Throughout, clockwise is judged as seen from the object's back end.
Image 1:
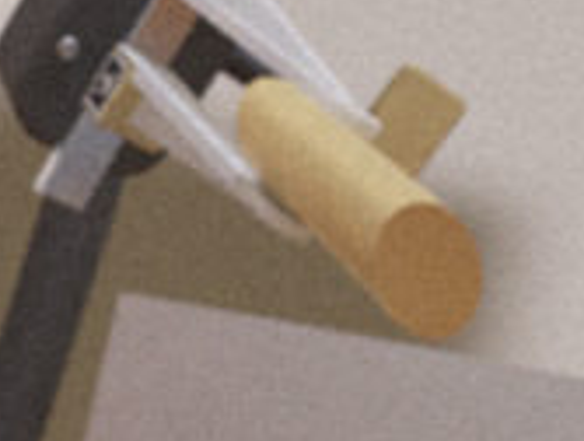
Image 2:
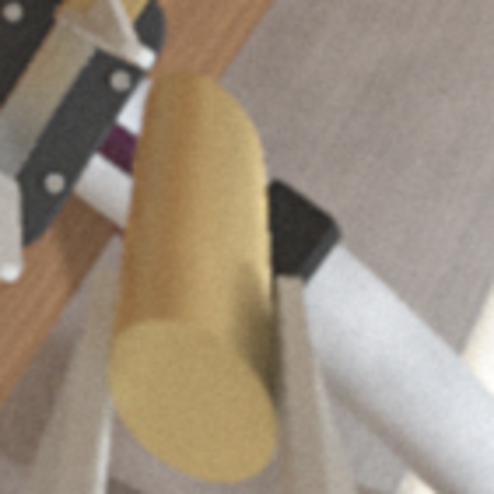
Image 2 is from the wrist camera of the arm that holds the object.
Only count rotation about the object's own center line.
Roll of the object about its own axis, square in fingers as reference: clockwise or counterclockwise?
Counterclockwise
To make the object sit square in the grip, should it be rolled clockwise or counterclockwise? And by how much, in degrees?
26° clockwise
